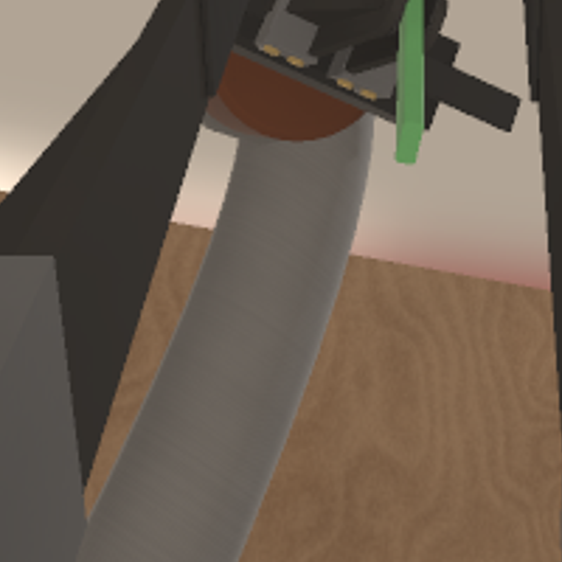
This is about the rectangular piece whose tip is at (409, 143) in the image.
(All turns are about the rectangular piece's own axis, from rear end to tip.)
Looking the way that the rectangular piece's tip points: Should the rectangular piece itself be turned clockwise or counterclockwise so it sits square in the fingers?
counterclockwise
